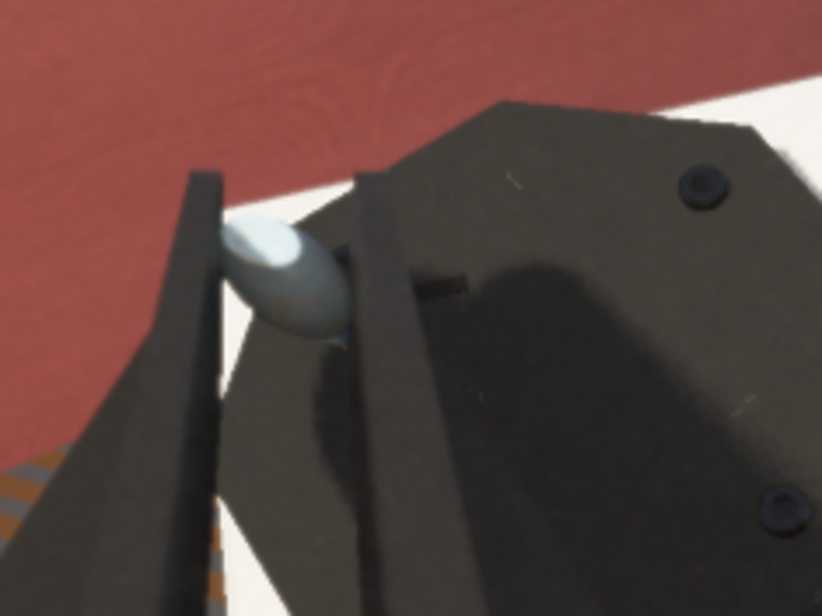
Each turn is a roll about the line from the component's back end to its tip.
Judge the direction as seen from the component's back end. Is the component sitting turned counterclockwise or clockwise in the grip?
clockwise
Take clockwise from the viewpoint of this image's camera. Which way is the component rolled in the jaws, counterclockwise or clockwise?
clockwise
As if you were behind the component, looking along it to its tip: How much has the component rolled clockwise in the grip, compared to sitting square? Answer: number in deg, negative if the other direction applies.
21.2
